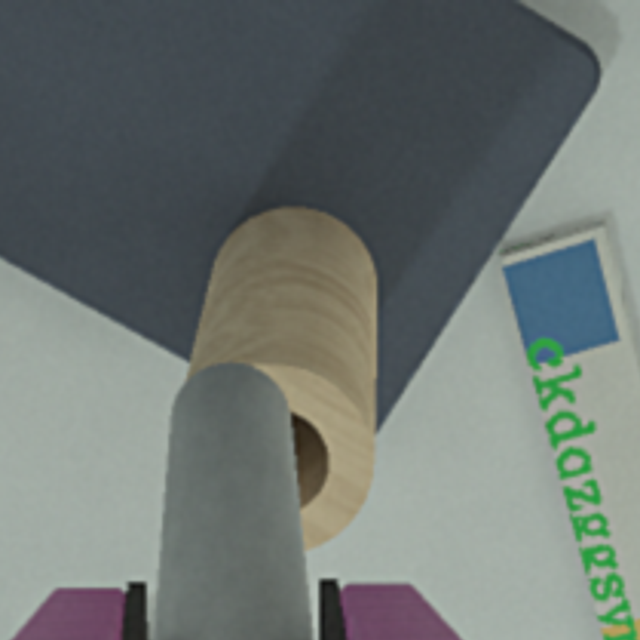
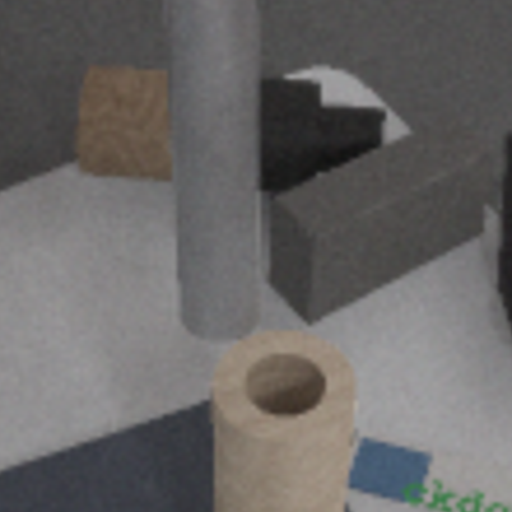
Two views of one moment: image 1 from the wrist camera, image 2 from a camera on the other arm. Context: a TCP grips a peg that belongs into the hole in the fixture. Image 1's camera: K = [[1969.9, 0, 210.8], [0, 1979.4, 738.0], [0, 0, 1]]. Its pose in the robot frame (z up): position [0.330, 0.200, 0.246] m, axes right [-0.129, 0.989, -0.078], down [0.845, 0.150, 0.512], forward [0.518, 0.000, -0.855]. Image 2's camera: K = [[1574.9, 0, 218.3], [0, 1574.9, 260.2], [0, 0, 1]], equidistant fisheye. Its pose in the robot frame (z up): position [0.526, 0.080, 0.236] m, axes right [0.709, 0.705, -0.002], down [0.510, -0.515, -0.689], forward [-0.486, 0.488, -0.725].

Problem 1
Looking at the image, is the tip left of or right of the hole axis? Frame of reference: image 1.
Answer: Left

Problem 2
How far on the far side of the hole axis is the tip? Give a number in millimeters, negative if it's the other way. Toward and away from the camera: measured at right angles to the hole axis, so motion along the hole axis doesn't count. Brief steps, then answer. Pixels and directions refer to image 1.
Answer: Image 1: tip at [230, 418], hole at [271, 462]
Image 2: tip at [220, 318], hole at [284, 384]
Let g be the gap along the axis, d the offset away from image 1's camera, and s the offset to the right in image 1
s ≈ -5.2 mm
In image 1 it looks -4.0 mm out along the axis: 0.39 g + 0.92 d + 0.03 s = -4.0
In image 2 it looks 9.9 mm out along the axis: 0.63 g - 0.51 d + 0.58 s = 9.9
Solving: g = 12.7 mm, d = -9.6 mm
So: -9.6

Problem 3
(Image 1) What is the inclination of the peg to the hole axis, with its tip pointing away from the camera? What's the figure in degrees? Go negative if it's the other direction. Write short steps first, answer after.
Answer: If it were straight, the peg would be seen about 22° from end-on
It's seen about 17° from end-on
Its back end leans 22 - 17 = 5° towards the camera, so its tip points away from the camera
So: 5

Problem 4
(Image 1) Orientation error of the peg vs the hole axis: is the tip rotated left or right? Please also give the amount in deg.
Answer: 3° left
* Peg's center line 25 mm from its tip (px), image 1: [231, 496]
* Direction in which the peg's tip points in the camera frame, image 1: [0.00, -0.44, 0.90]
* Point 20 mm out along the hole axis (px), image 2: [288, 302]
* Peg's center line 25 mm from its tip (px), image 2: [216, 193]
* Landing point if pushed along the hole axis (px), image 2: [220, 369]
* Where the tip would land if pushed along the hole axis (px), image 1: [238, 376]
